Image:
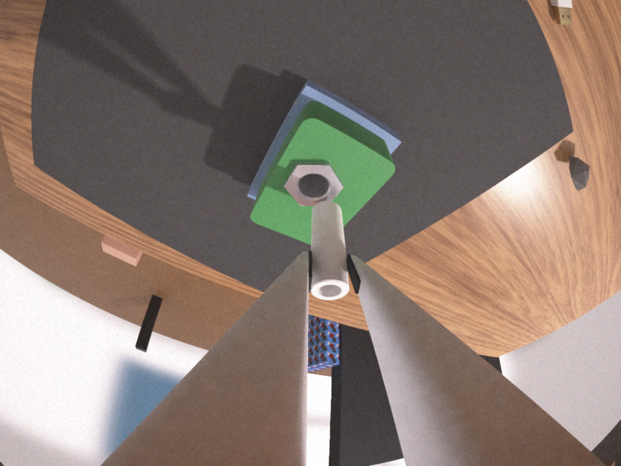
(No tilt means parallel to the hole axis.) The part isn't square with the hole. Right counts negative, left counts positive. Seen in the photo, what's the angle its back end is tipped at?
-2°
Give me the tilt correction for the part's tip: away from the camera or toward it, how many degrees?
Toward the camera, 2°
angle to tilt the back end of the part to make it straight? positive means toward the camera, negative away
-2°
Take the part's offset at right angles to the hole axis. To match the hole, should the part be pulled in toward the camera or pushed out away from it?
Pulled in
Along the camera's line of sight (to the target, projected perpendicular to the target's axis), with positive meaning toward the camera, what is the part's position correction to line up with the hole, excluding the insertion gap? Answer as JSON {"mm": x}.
{"mm": 10}
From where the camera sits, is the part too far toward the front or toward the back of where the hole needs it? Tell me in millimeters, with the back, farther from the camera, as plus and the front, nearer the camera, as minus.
+10 mm
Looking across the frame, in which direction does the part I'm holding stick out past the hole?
To the right.
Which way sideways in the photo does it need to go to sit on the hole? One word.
left
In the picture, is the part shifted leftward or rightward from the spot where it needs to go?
It's shifted rightward.
